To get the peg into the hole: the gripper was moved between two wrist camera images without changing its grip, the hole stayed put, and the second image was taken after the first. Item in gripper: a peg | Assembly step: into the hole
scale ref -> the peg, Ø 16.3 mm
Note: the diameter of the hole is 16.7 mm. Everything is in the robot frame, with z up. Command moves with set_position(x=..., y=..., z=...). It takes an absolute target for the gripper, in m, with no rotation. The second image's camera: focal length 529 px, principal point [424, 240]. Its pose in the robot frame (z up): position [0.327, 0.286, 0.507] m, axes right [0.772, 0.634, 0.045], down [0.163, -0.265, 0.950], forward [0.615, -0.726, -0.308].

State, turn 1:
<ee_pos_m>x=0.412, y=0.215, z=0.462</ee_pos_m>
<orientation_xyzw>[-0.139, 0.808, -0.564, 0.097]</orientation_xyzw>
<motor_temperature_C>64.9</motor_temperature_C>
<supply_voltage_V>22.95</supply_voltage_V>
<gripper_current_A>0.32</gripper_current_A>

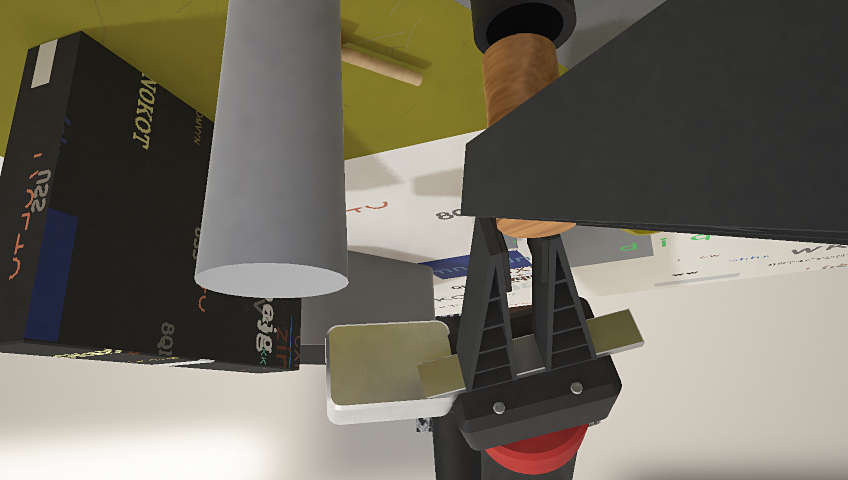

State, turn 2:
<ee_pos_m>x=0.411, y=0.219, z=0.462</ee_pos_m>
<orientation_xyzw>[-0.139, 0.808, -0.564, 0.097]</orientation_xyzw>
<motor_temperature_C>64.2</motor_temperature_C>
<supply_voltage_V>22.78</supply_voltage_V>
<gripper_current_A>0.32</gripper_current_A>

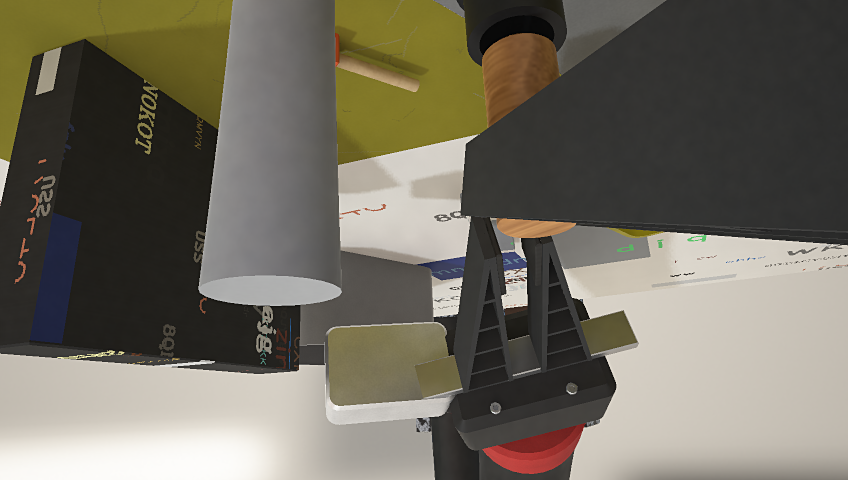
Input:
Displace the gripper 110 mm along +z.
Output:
set_position(x=0.411, y=0.219, z=0.572)
